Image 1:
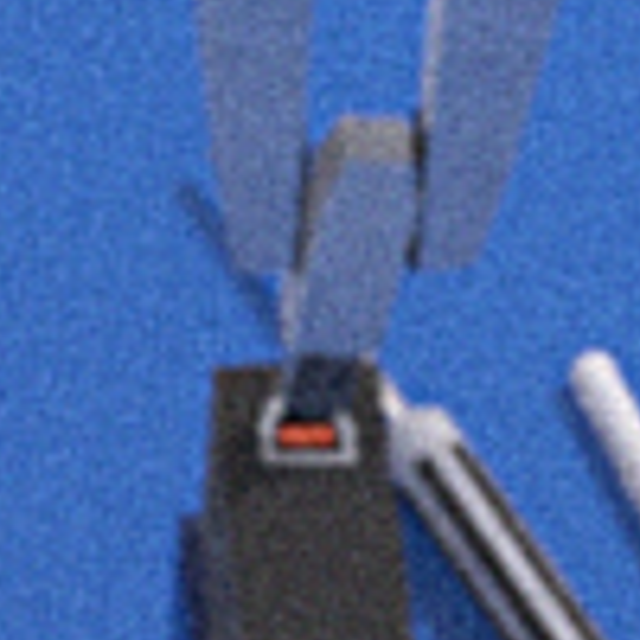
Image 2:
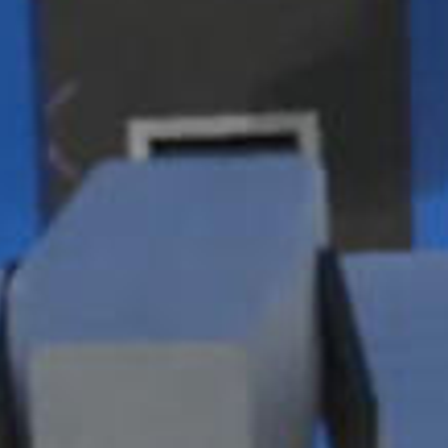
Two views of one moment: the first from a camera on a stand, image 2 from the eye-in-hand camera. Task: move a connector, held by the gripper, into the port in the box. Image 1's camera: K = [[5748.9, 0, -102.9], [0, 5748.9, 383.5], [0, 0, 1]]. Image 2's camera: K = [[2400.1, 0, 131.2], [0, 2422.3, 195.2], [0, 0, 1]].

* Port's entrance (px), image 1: [306, 430]
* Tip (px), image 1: [311, 393]
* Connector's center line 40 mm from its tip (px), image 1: [373, 154]
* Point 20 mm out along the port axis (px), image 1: [318, 314]
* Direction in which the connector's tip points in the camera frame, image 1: [-0.12, 0.68, 0.72]
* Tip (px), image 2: [229, 216]
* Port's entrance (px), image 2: [226, 203]
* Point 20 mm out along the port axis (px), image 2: [239, 282]
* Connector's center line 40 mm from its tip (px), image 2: [147, 424]
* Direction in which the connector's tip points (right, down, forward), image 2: [0.12, -0.18, 0.98]
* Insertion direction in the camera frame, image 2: [0.01, -0.18, 0.98]
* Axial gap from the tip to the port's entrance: 7 mm
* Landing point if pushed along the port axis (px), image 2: [225, 191]
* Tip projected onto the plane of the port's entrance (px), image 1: [307, 434]
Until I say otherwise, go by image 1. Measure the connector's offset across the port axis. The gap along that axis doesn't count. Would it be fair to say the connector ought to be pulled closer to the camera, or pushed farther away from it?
pushed
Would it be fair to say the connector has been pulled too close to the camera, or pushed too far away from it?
pulled
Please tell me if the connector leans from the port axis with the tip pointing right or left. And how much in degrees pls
Left, 6°
